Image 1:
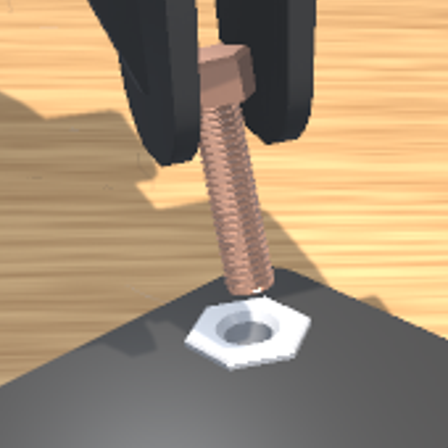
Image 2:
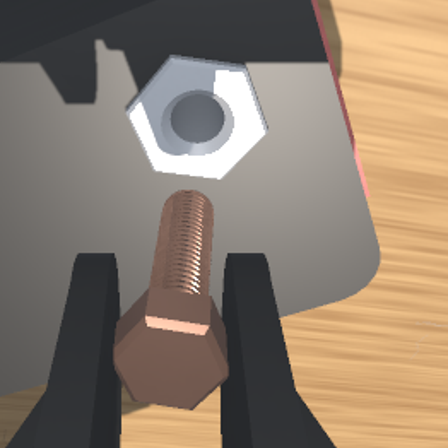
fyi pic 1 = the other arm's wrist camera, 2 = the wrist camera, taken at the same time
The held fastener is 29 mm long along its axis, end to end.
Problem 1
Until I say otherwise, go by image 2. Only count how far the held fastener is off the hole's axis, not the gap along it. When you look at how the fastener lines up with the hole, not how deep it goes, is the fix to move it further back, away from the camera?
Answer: No
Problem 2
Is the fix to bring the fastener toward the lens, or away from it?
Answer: Toward the lens, 5.6 mm.
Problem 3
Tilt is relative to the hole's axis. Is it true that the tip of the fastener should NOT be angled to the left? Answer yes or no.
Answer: no
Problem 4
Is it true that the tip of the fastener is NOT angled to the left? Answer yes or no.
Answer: yes
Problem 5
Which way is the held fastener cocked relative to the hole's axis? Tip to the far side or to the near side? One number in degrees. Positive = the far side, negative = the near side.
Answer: +8
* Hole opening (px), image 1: (248, 327)
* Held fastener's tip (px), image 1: (251, 285)
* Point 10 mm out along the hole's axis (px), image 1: (242, 258)
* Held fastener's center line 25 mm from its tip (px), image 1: (210, 86)
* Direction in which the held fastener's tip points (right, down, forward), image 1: [0.17, 0.92, 0.35]
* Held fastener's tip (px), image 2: (188, 212)
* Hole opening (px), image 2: (197, 124)
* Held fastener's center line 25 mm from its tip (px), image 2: (172, 343)
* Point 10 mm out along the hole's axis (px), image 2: (199, 172)
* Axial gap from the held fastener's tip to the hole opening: 0.93 cm
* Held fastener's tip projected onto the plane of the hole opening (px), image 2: (187, 166)
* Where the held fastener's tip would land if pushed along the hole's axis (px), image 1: (255, 350)
